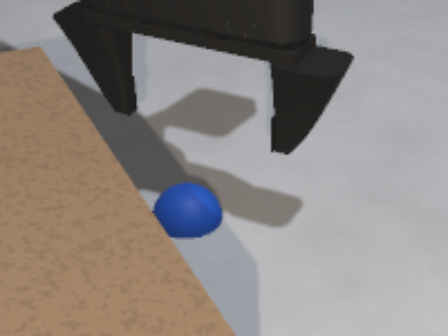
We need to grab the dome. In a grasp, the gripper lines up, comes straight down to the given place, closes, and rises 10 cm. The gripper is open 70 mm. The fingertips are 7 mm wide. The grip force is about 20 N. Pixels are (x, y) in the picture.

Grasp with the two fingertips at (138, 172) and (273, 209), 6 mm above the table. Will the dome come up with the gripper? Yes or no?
No
